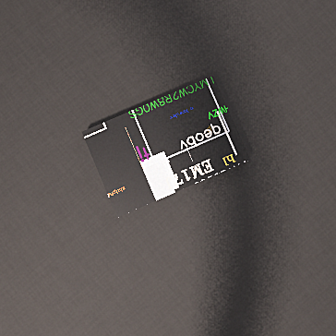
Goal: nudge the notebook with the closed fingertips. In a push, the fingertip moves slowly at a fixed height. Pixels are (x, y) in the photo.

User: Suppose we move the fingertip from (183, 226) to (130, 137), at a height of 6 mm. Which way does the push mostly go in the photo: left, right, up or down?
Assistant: up

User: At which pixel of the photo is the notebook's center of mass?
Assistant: (166, 145)

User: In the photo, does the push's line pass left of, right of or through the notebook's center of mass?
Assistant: Left of it

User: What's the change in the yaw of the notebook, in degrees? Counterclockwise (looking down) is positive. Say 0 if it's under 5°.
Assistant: -35
